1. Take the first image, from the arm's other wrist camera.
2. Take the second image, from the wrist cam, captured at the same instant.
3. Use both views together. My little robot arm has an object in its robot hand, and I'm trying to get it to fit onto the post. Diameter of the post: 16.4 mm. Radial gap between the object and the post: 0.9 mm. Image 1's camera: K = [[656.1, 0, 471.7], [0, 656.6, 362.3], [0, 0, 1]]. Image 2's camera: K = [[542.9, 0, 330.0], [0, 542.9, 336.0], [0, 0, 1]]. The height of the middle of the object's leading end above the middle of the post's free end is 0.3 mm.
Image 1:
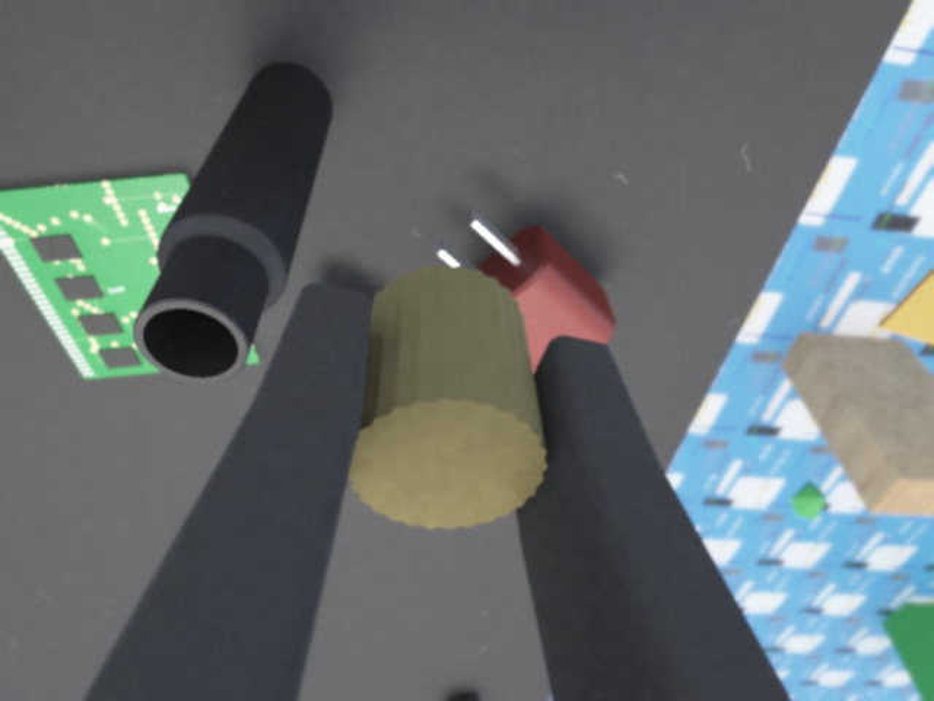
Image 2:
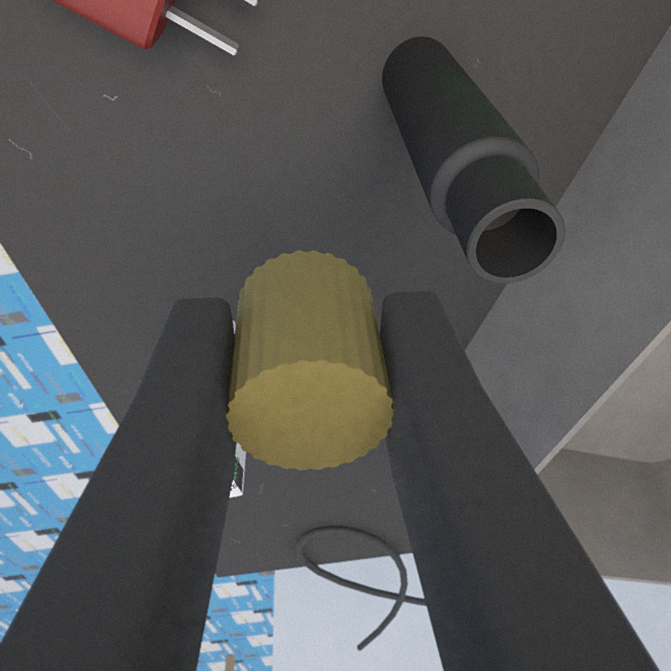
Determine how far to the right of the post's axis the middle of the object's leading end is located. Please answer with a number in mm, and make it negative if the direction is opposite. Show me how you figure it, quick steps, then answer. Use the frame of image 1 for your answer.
Leading end at (444, 332), post at (191, 344)
Gap along the axis ≈ 0.3 mm
Pushed straight on, it lands at (444, 331)
Its miss has a component of 245.9 px to the right
Scale that way ≈ 6.91 px/mm
Offset = 245.9 / 6.91 = 35.6 mm
Final answer: 35.6
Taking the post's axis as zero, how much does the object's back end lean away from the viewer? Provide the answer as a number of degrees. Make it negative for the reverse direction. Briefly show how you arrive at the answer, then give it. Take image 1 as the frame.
If it were straight, the object would be seen about 39° from end-on
It's seen about 39° from end-on
Its back end leans 39 - 39 = 0°
Final answer: 0
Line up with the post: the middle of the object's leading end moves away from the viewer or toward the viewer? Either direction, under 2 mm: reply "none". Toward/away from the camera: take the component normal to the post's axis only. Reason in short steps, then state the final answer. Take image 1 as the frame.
Image 1: leading end at (444, 332), post at (191, 344)
Image 2: leading end at (305, 307), post at (516, 244)
Let g be the gap along the axis, d the offset away from image 1's camera, and s the offset to the right in image 1
s ≈ 35.6 mm
In image 1 it looks -14.3 mm out along the axis: 0.69 g + 0.7 d - 0.18 s = -14.3
In image 2 it looks -9.0 mm out along the axis: 0.61 g - 0.64 d - 0.47 s = -9.0
Solving: g = 0.4 mm, d = -11.7 mm
Final answer: Away
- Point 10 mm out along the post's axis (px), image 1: (171, 391)
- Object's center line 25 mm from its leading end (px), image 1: (446, 463)
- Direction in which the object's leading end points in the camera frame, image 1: [-0.04, -0.66, 0.75]
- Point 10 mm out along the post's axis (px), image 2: (536, 279)
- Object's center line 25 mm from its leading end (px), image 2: (310, 414)
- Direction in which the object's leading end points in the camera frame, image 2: [-0.06, -0.66, 0.75]
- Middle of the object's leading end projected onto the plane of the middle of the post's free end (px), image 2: (305, 306)
